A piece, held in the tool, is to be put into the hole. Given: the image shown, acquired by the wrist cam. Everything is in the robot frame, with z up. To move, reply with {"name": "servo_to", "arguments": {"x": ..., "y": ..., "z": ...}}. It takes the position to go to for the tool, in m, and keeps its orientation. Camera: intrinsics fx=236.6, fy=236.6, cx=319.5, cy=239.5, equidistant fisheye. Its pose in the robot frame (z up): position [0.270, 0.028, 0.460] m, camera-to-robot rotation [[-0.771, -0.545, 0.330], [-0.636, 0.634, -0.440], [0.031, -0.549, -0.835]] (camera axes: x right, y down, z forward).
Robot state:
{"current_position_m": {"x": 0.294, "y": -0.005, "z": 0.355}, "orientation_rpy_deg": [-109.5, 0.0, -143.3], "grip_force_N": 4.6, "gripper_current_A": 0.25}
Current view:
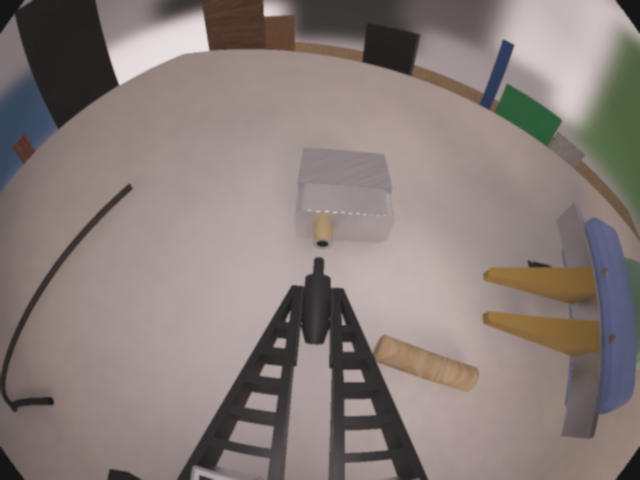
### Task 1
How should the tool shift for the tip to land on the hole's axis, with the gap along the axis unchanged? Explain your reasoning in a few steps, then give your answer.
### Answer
Now at {"x": 0.294, "y": -0.005, "z": 0.355}
Move by {"x": -0.001, "y": -0.001, "z": 0.002}
x: 0.294 - 0.001 = 0.293
y: -0.005 - 0.001 = -0.006
z: 0.355 + 0.002 = 0.357
Answer: {"name": "servo_to", "arguments": {"x": 0.293, "y": -0.006, "z": 0.357}}

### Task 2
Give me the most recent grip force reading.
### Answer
4.6 N
